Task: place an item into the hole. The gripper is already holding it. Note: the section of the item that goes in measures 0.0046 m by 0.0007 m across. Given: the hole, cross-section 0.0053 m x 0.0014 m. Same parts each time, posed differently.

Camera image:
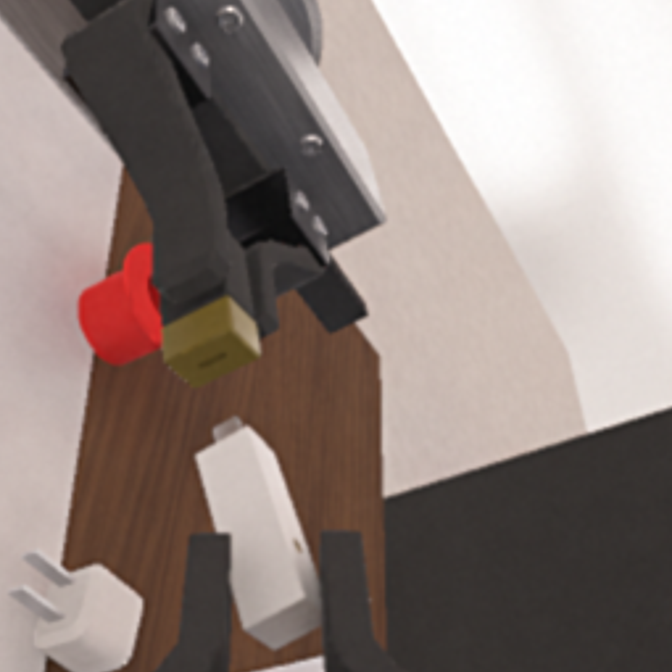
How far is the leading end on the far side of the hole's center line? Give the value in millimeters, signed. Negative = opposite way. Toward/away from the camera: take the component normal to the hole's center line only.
+1.6

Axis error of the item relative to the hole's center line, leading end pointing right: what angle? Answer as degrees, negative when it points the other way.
-8.1

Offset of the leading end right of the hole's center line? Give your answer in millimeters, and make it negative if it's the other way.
+0.9

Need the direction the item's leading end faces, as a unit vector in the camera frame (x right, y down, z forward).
[-0.30, -0.67, 0.68]

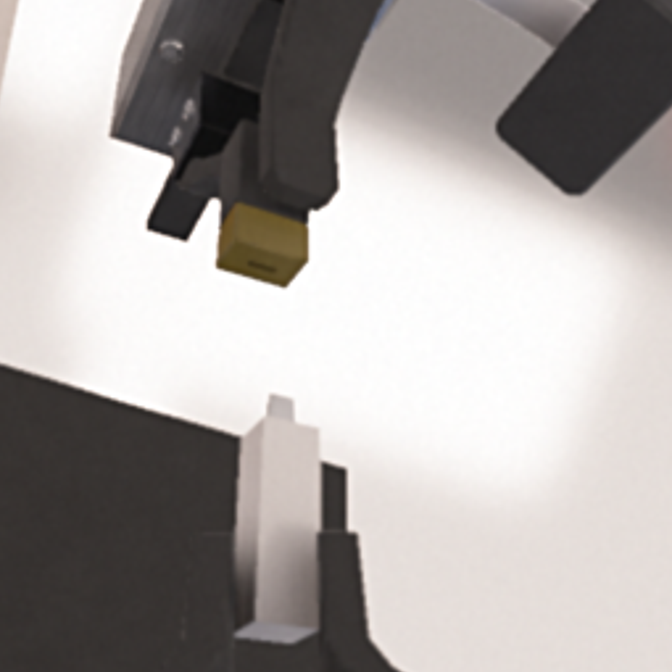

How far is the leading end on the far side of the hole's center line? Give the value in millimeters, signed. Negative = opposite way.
+4.0

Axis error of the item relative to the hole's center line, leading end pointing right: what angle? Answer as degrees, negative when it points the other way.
0.0

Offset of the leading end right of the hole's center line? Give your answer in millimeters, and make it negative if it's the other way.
+3.8

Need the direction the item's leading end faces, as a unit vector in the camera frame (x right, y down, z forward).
[0.01, -0.85, 0.53]

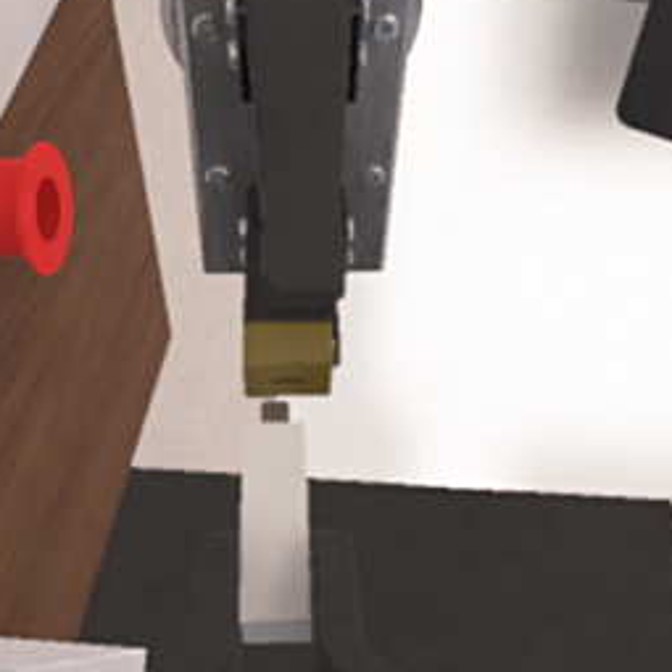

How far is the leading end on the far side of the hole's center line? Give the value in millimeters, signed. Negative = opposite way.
+5.4

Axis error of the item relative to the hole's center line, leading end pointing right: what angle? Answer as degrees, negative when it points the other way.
0.0

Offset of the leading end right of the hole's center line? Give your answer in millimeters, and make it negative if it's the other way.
-2.0

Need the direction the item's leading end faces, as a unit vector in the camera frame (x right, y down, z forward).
[-0.03, -0.81, 0.59]

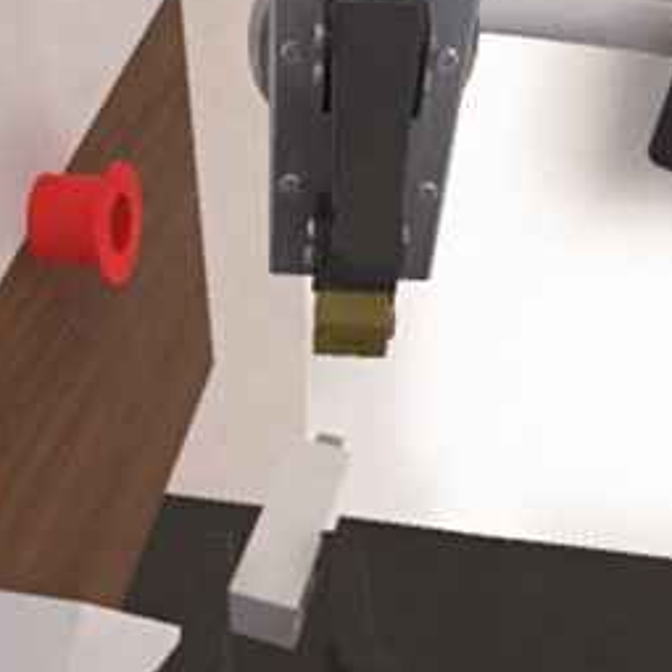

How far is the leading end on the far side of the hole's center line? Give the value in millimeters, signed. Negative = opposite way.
-1.5

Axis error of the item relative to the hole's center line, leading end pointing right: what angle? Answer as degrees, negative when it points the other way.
+13.4

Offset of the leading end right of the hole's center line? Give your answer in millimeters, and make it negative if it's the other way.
-2.8

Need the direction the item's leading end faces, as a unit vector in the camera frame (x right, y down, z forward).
[0.27, -0.58, 0.77]
